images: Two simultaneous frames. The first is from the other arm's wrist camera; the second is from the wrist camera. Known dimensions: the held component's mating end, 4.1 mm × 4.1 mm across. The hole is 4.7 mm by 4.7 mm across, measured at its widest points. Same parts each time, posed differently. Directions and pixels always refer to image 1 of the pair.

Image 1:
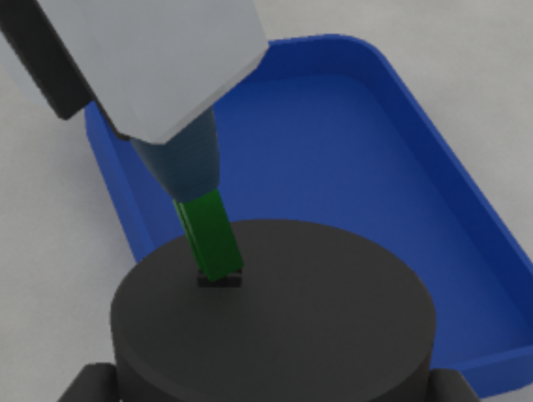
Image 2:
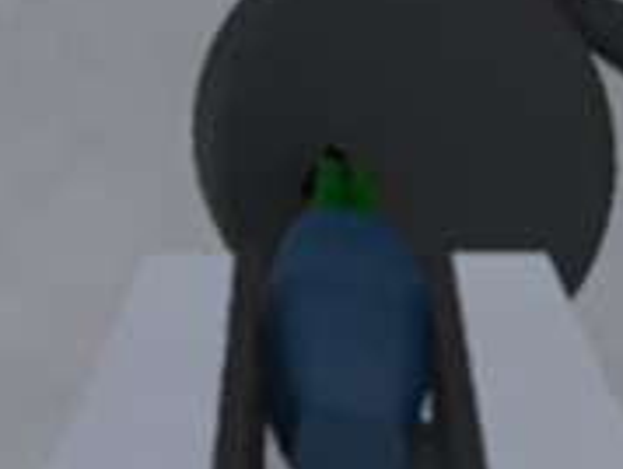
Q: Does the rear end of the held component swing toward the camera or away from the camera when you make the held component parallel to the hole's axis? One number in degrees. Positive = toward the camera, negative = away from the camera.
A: 4

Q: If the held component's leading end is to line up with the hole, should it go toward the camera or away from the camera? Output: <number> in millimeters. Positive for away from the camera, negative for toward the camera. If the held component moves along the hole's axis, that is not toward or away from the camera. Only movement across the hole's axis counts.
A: 0

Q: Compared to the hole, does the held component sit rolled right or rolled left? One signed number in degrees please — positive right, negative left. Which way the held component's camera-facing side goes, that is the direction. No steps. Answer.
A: 26

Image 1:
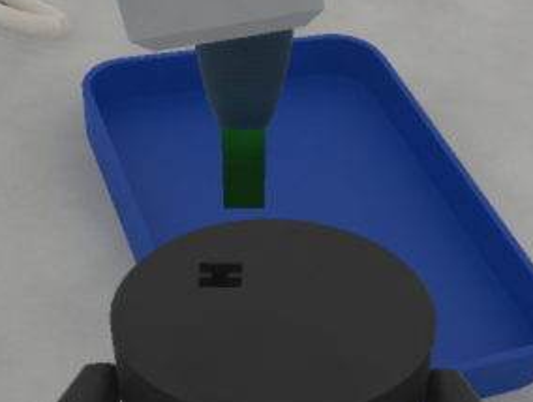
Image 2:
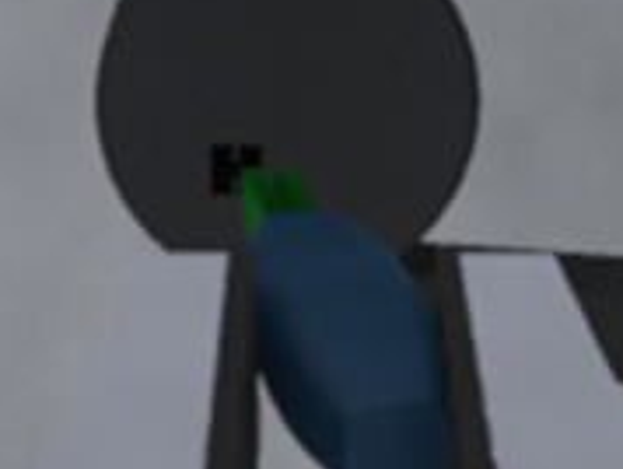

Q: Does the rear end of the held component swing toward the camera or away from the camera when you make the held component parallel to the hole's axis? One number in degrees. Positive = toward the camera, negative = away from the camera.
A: -10

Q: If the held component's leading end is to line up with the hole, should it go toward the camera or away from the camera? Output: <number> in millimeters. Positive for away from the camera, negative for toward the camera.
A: 3

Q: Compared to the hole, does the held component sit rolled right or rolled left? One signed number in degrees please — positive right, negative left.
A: 2

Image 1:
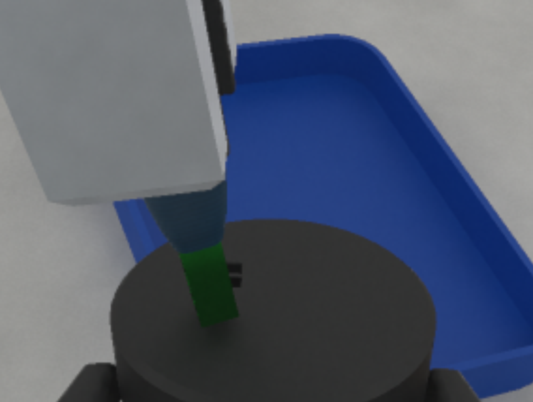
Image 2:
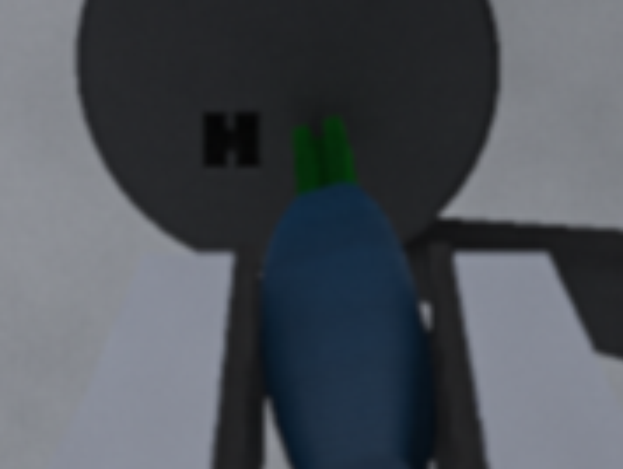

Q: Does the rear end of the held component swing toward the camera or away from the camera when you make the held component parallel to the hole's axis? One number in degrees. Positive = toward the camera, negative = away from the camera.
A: -3

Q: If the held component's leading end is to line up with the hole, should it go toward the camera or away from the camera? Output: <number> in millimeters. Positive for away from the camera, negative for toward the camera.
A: 8

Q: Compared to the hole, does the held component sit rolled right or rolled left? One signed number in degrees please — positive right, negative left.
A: 15

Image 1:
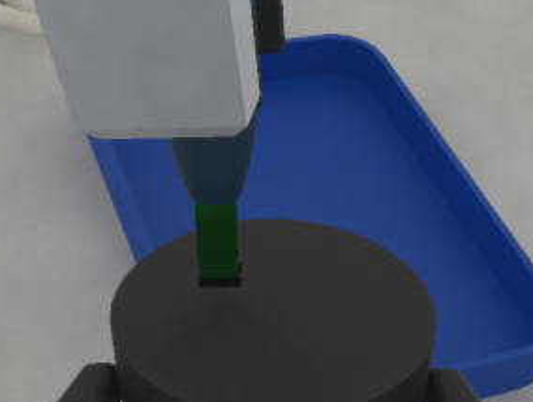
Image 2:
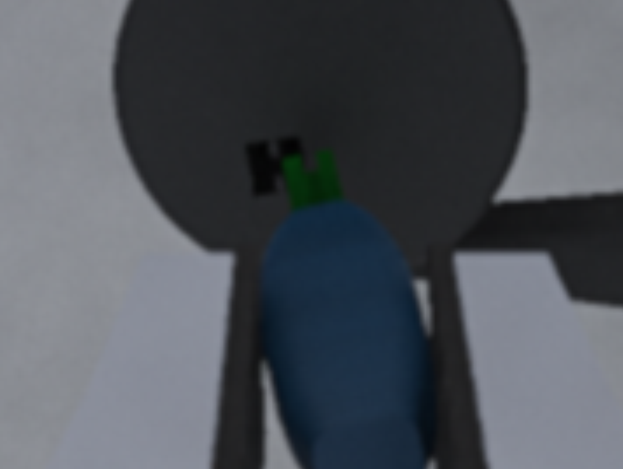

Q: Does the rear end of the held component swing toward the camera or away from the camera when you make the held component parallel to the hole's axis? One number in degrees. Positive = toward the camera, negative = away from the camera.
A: -5

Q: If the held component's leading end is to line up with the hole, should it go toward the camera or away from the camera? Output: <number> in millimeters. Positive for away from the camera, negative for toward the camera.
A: 3

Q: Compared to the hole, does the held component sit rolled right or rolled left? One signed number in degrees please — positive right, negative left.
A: 2

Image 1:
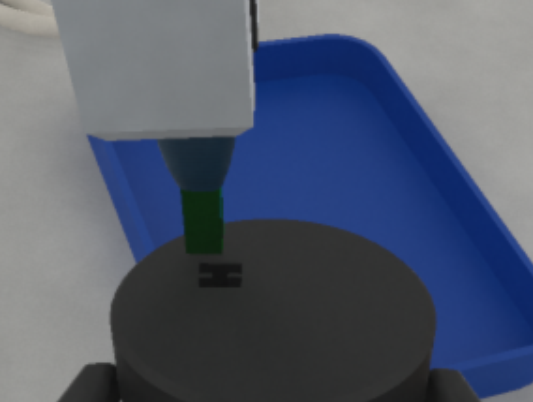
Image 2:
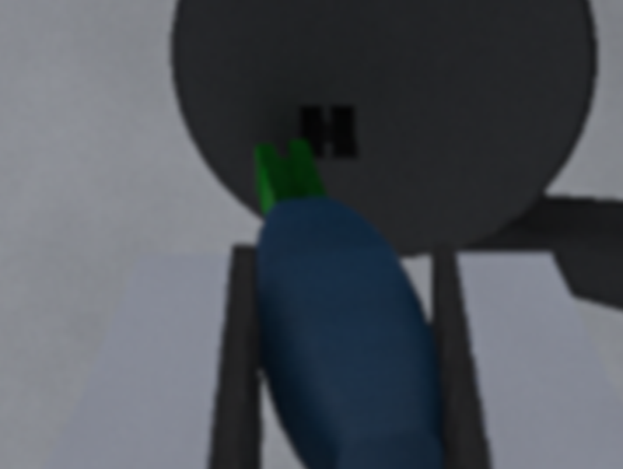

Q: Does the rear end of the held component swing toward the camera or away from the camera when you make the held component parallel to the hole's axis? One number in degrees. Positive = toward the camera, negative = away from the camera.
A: -12

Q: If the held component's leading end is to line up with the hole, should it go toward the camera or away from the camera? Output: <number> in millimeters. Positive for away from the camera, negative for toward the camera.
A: -4

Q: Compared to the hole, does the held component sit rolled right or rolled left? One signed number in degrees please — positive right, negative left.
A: 0
